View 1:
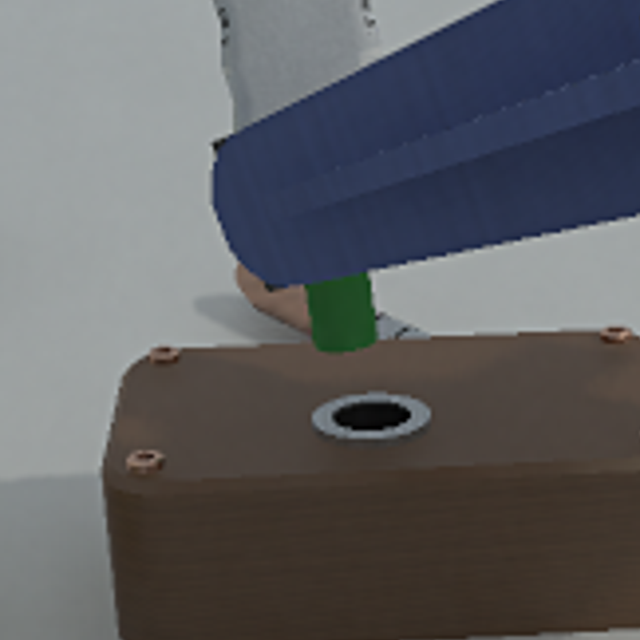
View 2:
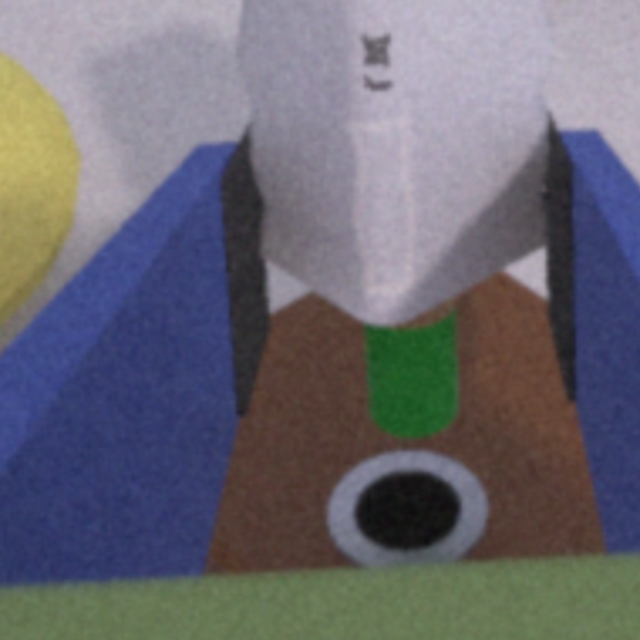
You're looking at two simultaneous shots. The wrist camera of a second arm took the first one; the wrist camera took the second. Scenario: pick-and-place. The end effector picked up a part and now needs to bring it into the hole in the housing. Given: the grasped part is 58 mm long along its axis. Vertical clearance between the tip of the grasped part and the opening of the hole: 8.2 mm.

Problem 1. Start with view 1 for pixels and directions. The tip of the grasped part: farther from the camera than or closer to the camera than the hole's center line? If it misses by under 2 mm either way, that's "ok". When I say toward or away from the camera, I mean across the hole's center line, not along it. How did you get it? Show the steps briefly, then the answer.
View 1: bottom at (346, 343), hole at (371, 415)
View 2: bottom at (414, 411), hole at (407, 509)
Let g be the gap along the axis, d the offset away from view 1's camera, and s the offset to the right in view 1
s ≈ -2.6 mm
In view 1 it looks 8.8 mm out along the axis: 0.93 g + 0.38 d = 8.8
In view 2 it looks 1.0 mm across the axis (right is positive): 0.78 d + 0.62 s = 1.0
Solving: g = 8.1 mm, d = 3.3 mm
Answer: farther

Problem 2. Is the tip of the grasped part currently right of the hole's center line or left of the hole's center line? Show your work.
Bottom at (346, 343), hole at (371, 415)
Gap along the axis ≈ 8.2 mm
Pushed straight in, it lands at (349, 406)
Its miss has a component of 21.3 px left
Scale that way ≈ 8.24 px/mm
Offset = 21.3 / 8.24 = 2.6 mm
Answer: left

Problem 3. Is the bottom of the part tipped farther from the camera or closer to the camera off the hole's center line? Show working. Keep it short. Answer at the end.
Bottom at (346, 343)
30 mm back along its center line: (309, 95)
If it were straight, that would be at (334, 96)
The difference has a component of 4.2 px farther from the camera
At about 2.01 px/mm, that's 4.2 / 2.01 = 2.1 mm
Its top leans asin(2.1 / 30) = 4° that way, so its bottom points closer to the camera
Answer: closer

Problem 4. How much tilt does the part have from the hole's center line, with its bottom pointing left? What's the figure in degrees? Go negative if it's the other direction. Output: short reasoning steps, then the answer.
Bottom at (346, 343)
30 mm back along its center line: (309, 95)
If it were straight, that would be at (334, 96)
The difference has a component of 25.5 px left
At about 8.74 px/mm, that's 25.5 / 8.74 = 2.9 mm
Its top leans asin(2.9 / 30) = 6° that way, so its bottom points right
Answer: -6

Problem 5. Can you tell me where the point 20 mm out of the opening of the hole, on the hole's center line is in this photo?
(364, 257)

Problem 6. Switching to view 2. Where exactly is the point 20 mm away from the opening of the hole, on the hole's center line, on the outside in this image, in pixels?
(400, 344)

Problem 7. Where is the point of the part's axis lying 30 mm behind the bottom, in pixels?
(399, 111)

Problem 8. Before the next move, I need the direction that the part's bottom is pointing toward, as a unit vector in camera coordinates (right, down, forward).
[0.00, 0.87, 0.50]

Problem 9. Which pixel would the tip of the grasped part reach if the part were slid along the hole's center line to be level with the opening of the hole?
(417, 474)
